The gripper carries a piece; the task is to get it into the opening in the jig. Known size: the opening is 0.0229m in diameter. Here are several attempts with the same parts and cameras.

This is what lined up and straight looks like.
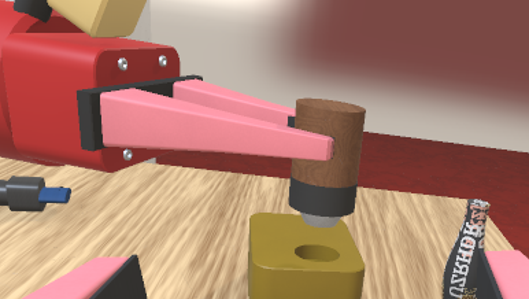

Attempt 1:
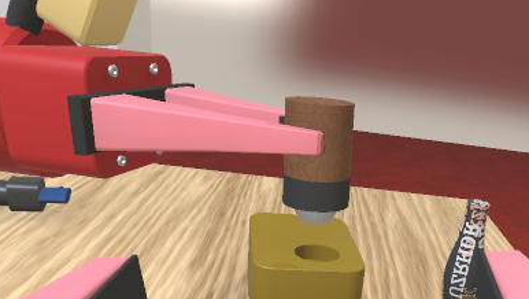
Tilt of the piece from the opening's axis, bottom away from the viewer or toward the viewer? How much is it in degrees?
toward, 2°
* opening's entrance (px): (317, 253)
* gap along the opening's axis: 17 mm

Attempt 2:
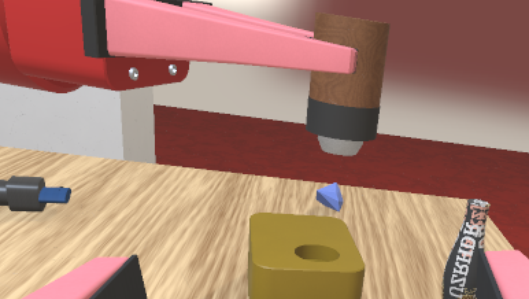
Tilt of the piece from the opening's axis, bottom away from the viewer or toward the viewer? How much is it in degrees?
0°
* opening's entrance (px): (317, 253)
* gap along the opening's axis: 53 mm

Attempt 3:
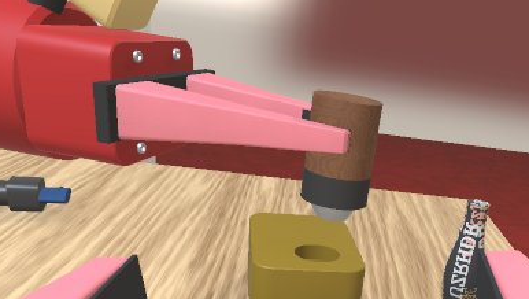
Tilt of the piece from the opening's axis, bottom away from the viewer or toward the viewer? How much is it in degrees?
toward, 1°
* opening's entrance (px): (317, 253)
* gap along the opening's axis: 21 mm

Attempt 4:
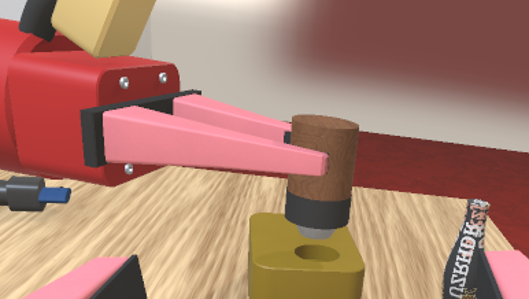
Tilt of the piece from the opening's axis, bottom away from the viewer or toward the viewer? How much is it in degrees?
0°
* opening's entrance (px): (317, 253)
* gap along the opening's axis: 8 mm

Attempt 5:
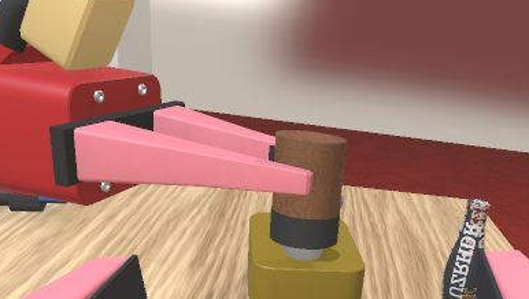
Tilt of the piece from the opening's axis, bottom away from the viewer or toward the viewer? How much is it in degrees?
toward, 3°
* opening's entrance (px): (317, 253)
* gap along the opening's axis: 3 mm

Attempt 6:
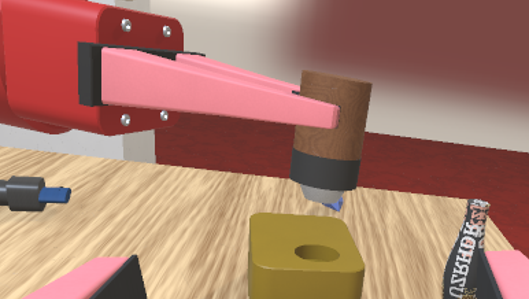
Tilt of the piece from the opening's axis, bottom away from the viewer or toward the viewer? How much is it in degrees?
toward, 3°
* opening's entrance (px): (317, 253)
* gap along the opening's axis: 29 mm

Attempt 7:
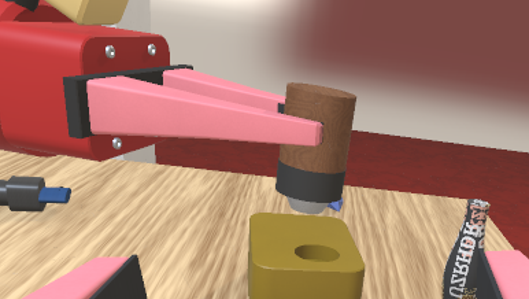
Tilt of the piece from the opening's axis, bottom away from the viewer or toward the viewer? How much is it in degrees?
toward, 1°
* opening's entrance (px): (317, 253)
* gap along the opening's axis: 22 mm
